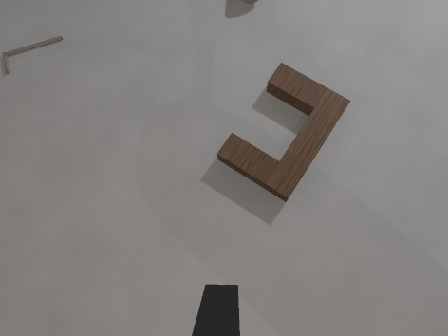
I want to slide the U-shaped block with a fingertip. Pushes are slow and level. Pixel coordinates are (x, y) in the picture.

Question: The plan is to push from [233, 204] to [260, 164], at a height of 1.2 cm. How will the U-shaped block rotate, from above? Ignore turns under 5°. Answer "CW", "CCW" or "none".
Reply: none
